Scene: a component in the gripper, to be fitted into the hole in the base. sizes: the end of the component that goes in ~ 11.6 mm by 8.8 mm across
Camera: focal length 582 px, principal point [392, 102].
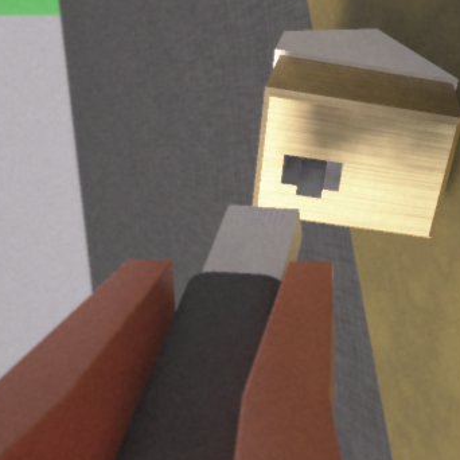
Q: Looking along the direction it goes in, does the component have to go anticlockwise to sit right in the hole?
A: No

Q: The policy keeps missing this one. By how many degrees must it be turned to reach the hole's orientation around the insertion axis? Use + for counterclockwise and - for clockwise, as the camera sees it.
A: -9°

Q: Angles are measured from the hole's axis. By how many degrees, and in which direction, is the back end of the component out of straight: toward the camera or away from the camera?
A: 12°, away from the camera

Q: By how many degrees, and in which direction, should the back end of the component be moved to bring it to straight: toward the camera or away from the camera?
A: 12°, toward the camera

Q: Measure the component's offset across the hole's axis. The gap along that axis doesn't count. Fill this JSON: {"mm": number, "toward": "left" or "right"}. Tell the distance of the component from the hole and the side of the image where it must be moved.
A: {"mm": 6.0, "toward": "right"}

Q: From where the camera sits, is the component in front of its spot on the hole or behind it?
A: in front

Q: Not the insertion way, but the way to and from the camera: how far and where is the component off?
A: 1.8 mm too close to the camera

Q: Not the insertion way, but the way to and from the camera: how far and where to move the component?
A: 1.8 mm farther from the camera
